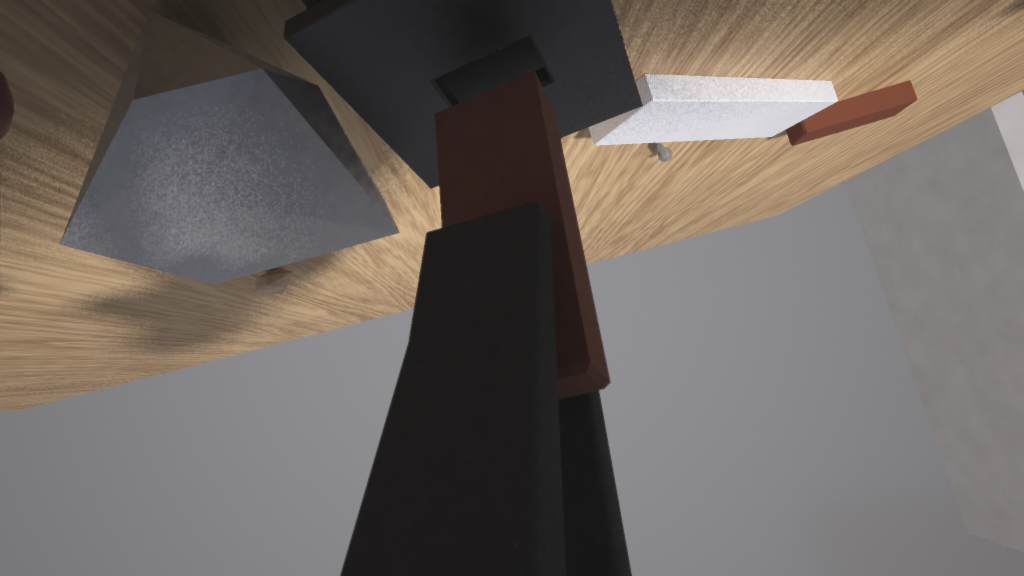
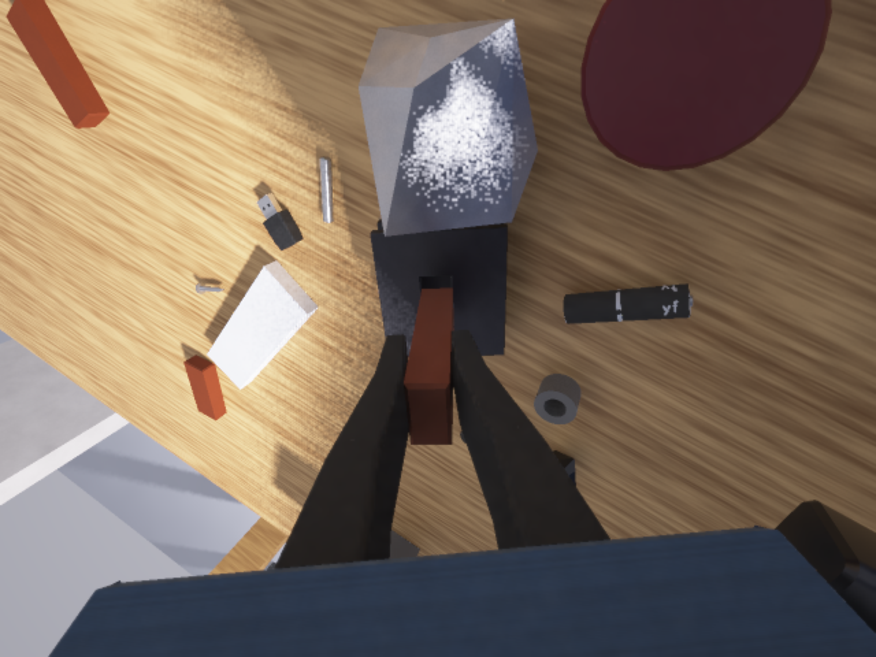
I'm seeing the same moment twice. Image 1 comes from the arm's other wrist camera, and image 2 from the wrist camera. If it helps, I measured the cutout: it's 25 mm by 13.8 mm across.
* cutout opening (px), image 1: (493, 81)
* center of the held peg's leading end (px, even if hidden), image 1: (495, 109)
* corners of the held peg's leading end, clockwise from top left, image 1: (441, 111), (530, 73), (547, 106), (463, 140)
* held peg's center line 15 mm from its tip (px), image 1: (501, 158)
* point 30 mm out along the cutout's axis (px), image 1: (506, 178)
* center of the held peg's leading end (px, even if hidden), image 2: (438, 312)
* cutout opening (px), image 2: (437, 302)
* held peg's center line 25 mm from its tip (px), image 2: (436, 341)
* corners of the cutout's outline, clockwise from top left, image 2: (420, 278), (450, 277), (452, 324), (424, 325)
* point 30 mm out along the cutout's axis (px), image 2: (433, 334)
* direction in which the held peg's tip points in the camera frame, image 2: [0.05, -0.50, 0.86]
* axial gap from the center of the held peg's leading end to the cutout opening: 10.3 mm
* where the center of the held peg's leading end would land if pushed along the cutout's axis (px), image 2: (439, 302)
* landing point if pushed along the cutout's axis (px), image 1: (491, 77)

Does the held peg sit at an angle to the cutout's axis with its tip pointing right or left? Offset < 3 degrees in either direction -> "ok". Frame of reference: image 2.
ok

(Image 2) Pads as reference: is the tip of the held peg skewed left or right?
right

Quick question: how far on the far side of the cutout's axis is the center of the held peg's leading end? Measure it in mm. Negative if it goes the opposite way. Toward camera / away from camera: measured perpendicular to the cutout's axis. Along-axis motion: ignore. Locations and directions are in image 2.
-0.1
